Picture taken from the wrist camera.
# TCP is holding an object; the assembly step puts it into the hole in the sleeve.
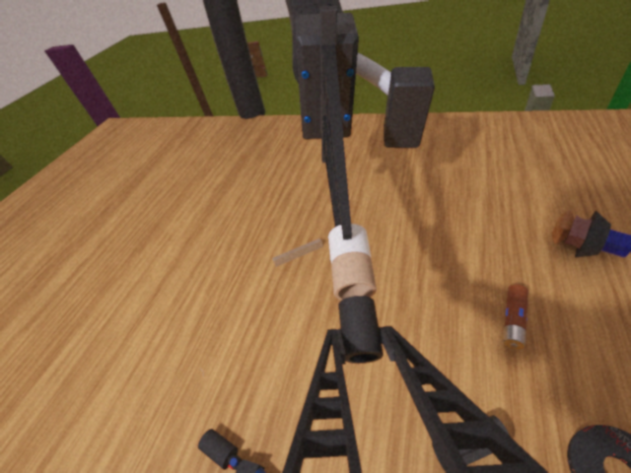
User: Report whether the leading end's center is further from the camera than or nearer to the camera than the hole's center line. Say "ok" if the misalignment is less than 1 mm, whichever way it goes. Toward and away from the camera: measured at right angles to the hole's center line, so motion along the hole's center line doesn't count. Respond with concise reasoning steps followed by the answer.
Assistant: Leading end at (356, 303), hole at (355, 292)
Gap along the axis ≈ 9.2 mm
Pushed straight in, it lands at (353, 283)
Its miss has a component of 9.6 px nearer to the camera
Scale that way ≈ 1.11 px/mm
Offset = 9.6 / 1.11 = 8.6 mm
Final answer: Nearer
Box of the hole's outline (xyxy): [338, 284, 373, 300]
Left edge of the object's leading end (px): (338, 305)
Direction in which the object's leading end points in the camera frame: [-0.05, -0.79, 0.61]
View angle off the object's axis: 65°
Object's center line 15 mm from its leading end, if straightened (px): (361, 341)
